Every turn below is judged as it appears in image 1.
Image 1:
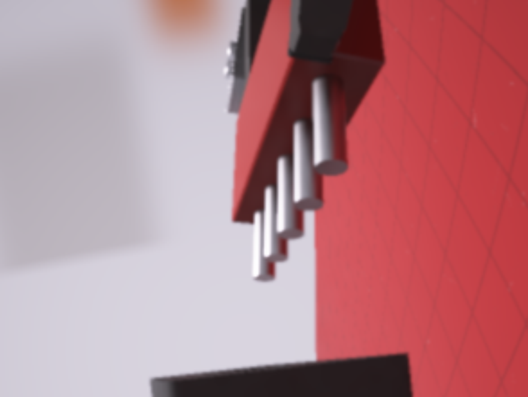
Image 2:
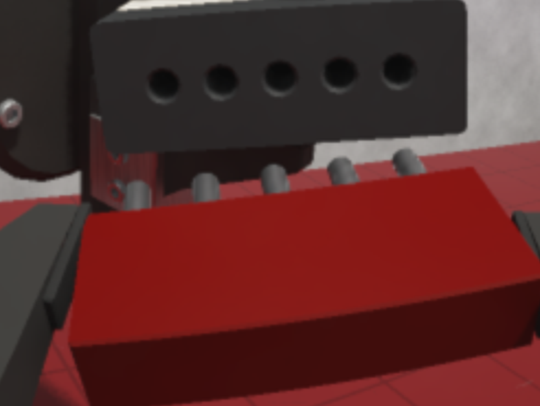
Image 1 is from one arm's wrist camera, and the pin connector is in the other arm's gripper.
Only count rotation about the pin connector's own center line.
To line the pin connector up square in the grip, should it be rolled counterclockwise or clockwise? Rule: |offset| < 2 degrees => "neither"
counterclockwise
